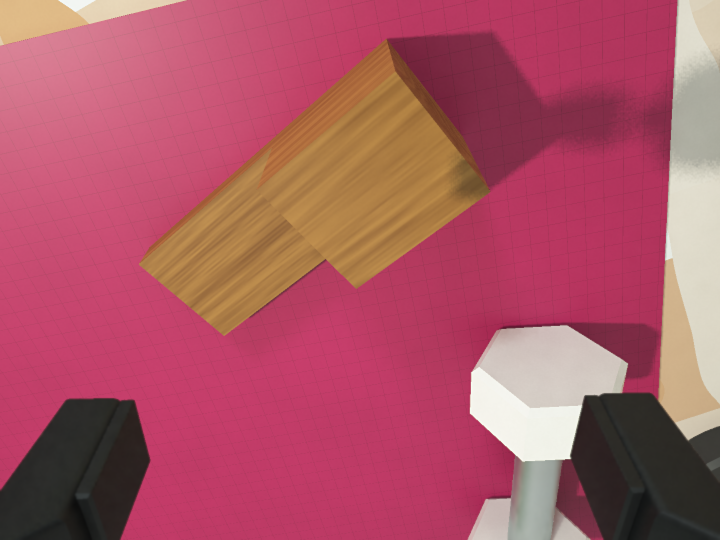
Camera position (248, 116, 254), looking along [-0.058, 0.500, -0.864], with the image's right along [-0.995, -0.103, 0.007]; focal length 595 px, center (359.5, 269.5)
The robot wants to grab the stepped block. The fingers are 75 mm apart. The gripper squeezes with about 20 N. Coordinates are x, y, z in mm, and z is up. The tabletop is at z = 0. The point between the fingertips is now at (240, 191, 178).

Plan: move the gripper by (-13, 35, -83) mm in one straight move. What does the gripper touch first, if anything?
Nothing

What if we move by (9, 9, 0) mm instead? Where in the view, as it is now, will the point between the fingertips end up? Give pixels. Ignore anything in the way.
(302, 460)

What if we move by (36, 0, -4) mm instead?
(154, 395)

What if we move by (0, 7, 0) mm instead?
(356, 454)

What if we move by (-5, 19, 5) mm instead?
(376, 523)

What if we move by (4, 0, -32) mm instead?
(342, 320)

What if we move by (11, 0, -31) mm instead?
(310, 320)

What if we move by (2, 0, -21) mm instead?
(351, 352)

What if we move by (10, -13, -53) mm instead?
(320, 222)
